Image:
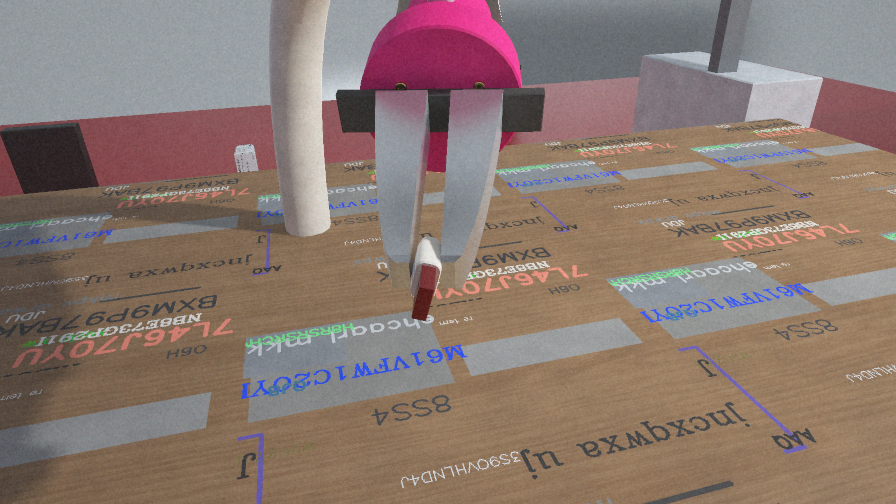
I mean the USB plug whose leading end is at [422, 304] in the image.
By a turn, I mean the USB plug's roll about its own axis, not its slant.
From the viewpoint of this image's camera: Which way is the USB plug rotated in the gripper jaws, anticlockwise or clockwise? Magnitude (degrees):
Clockwise, 15°

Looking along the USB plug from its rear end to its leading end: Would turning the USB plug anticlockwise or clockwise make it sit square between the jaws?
Clockwise

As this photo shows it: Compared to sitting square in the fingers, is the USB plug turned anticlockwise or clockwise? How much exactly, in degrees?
Clockwise, 15°

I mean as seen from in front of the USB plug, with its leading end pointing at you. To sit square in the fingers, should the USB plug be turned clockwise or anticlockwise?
Anticlockwise
